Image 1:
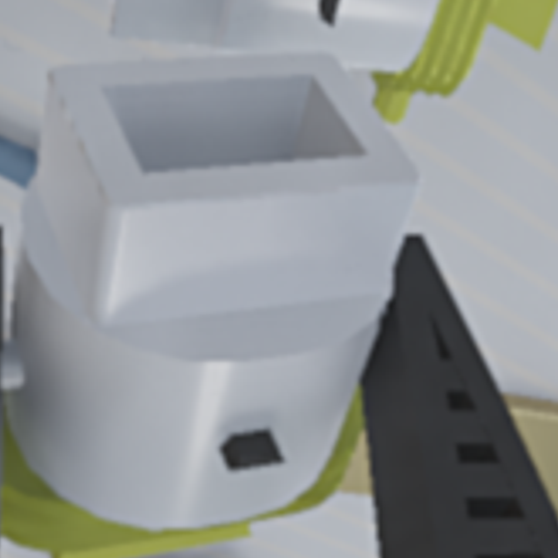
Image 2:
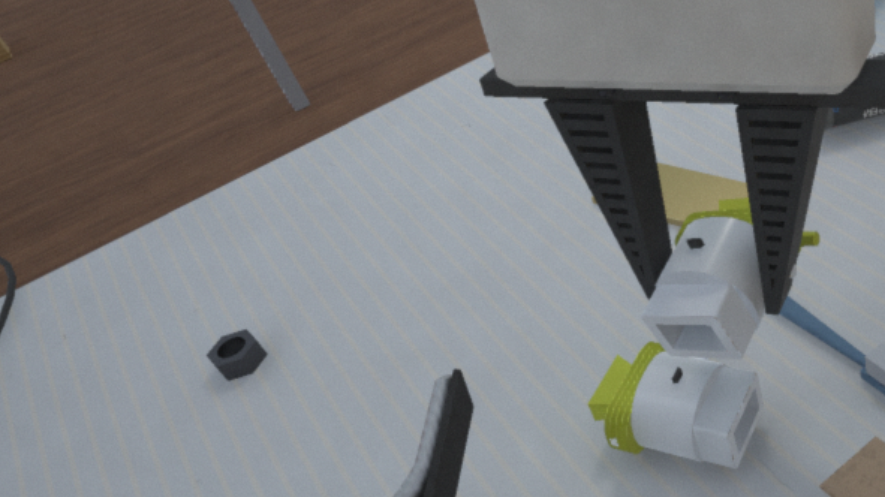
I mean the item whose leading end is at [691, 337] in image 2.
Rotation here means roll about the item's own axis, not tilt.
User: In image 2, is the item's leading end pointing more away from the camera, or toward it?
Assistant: Toward
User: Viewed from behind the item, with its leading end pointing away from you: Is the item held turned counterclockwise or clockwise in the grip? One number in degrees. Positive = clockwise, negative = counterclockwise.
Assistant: 15
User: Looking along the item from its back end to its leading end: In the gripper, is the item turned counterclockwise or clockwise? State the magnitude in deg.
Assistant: Clockwise, 15 deg
